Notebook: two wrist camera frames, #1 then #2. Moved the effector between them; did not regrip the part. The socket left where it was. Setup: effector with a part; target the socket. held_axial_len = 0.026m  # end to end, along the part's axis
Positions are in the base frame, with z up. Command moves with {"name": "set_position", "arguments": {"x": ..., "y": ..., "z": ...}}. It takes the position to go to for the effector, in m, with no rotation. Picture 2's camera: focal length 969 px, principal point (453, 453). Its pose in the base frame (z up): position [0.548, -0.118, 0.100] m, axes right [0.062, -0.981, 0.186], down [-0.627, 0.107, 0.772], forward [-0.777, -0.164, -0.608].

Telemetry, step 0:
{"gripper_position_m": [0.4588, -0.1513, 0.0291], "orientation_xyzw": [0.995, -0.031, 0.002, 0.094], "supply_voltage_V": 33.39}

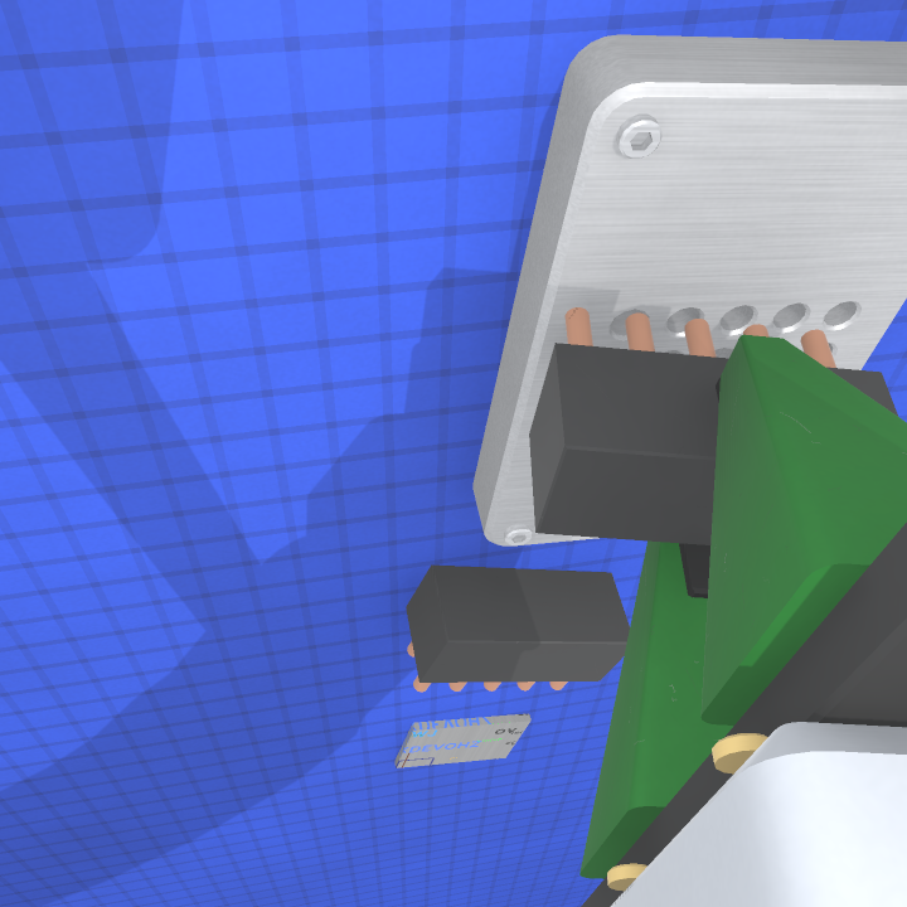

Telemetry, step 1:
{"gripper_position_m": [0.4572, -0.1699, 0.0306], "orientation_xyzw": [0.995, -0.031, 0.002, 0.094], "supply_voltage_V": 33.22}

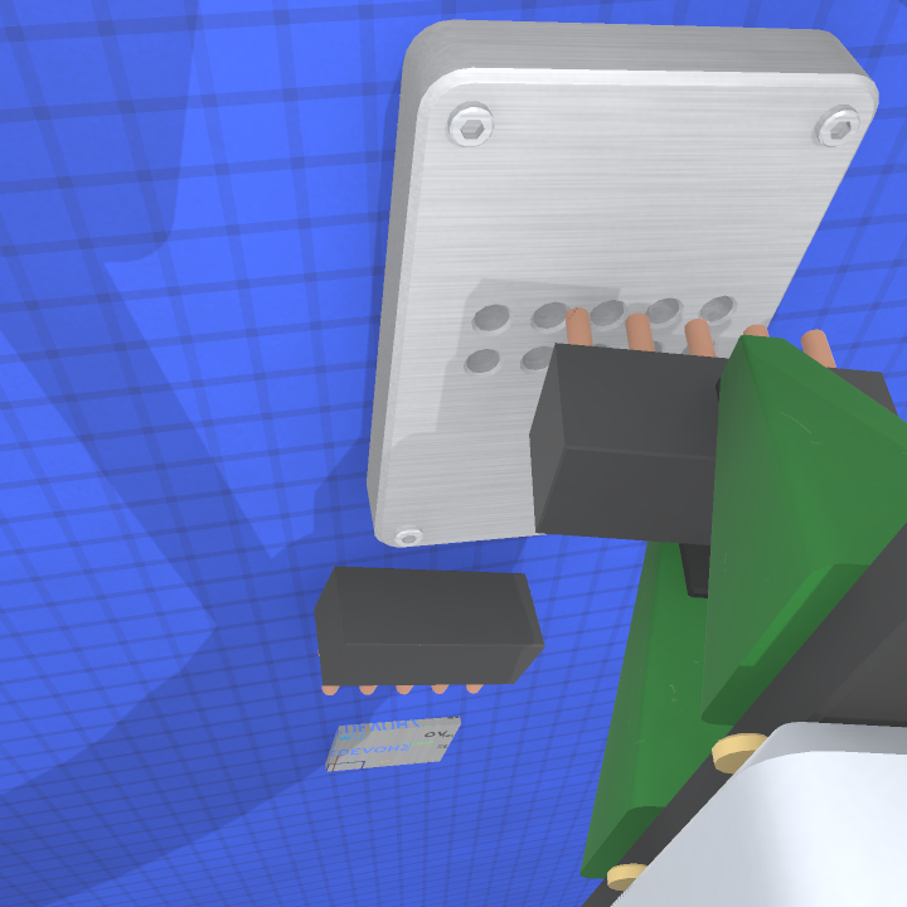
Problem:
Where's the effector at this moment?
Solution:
[0.4572, -0.1699, 0.0306]
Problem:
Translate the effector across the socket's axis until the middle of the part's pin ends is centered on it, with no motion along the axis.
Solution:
{"name": "set_position", "arguments": {"x": 0.4558, "y": -0.1595, "z": 0.0306}}
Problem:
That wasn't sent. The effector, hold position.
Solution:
{"name": "set_position", "arguments": {"x": 0.4572, "y": -0.1699, "z": 0.0306}}
